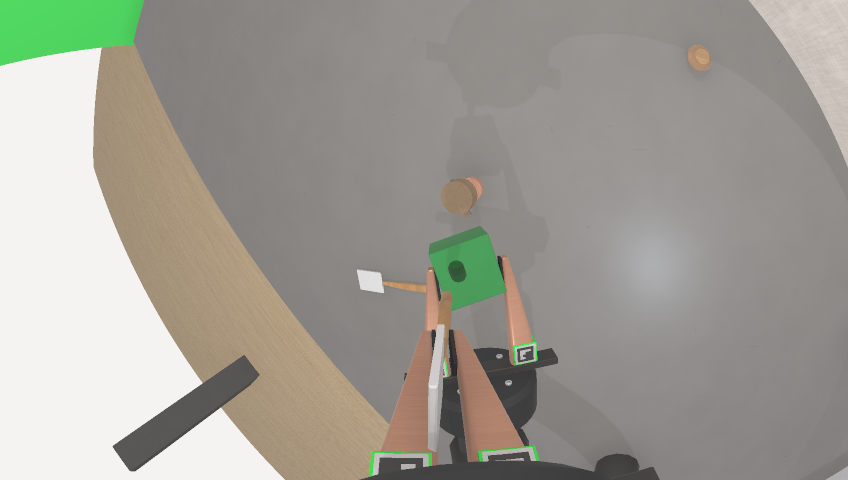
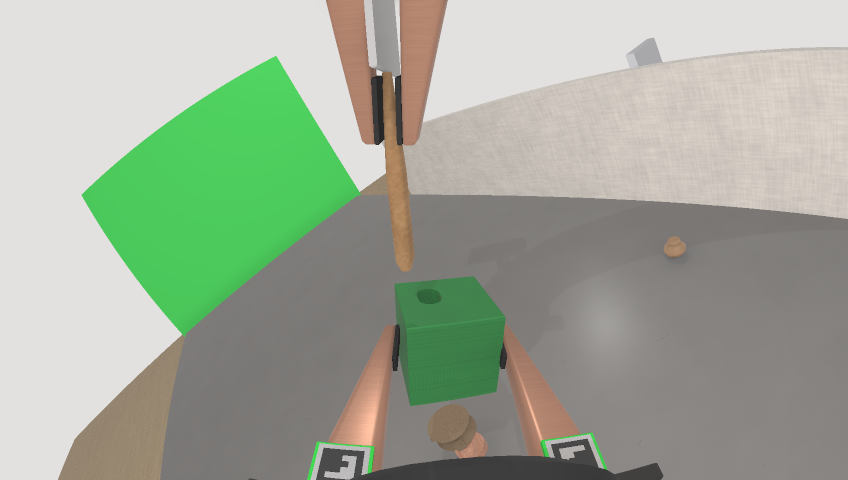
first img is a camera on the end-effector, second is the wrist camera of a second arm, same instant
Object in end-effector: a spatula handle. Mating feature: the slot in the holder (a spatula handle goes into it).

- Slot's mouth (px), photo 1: (457, 271)
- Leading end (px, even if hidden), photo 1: (446, 297)
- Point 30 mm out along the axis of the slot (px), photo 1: (460, 285)
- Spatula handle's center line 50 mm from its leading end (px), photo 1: (442, 336)
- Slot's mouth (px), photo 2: (428, 296)
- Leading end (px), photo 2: (406, 268)
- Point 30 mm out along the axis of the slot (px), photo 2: (428, 226)
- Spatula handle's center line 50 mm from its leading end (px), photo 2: (392, 131)
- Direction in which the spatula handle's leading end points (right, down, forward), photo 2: [0.08, 0.94, 0.33]
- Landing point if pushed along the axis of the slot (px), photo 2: (408, 307)
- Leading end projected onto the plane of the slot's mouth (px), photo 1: (446, 288)
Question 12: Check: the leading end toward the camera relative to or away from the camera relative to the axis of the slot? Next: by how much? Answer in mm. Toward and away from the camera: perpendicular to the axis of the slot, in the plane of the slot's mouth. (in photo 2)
Toward, 9.3 mm
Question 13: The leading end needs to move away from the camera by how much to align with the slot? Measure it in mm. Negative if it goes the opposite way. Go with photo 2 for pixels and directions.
9.3
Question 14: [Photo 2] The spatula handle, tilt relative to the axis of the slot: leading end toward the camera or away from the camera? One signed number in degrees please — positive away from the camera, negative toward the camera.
1
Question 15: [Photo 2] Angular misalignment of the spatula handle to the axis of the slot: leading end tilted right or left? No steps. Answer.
Right
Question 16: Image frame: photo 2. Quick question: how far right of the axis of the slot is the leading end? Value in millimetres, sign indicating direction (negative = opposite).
-8.5
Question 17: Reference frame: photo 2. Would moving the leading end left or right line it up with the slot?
Right
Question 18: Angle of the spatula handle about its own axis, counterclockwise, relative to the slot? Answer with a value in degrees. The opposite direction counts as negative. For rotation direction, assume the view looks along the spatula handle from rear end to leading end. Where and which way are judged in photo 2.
-20
